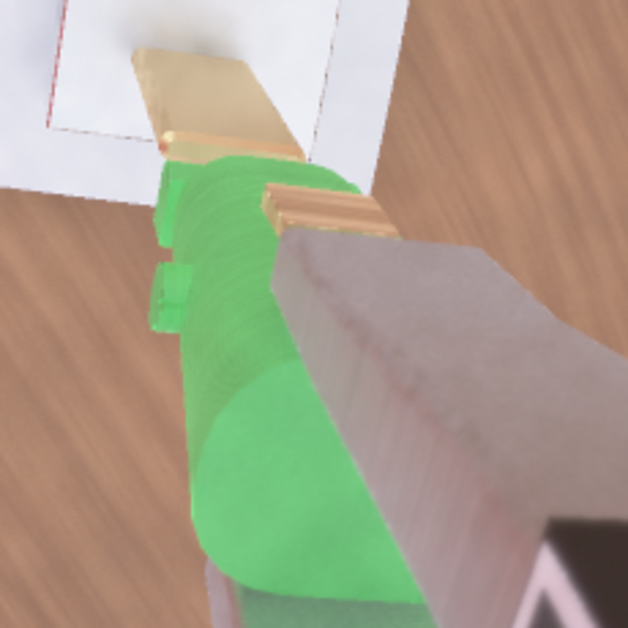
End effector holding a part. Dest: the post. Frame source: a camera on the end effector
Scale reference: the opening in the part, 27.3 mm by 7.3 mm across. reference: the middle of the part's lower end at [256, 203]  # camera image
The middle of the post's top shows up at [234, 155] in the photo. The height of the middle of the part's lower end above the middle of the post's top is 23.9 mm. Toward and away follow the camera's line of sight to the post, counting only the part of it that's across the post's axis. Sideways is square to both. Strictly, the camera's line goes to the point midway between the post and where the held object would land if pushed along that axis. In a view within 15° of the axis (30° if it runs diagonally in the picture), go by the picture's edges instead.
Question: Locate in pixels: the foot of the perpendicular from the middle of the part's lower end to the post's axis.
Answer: [257, 204]
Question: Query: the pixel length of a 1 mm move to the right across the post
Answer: 6.0
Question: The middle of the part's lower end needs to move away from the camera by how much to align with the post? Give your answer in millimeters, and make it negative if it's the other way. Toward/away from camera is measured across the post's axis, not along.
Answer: 0.2
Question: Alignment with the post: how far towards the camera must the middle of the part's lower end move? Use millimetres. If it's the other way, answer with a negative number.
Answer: -0.2
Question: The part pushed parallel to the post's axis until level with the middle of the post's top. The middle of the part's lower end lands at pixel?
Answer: [233, 154]
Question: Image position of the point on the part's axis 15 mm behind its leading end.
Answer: [273, 239]
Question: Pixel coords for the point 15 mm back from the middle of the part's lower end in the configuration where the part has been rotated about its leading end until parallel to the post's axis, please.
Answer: [273, 239]
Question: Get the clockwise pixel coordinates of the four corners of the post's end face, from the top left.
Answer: [169, 139], [300, 156], [297, 171], [167, 154]
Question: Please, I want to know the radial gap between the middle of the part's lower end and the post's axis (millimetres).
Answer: 0.2 mm
